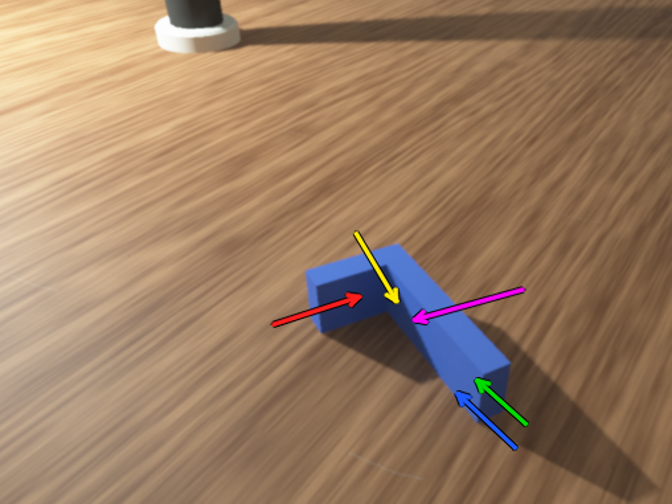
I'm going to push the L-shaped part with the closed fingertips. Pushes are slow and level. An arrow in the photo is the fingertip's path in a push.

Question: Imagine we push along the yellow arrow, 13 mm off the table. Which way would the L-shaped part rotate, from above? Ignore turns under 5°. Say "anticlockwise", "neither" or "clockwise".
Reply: neither
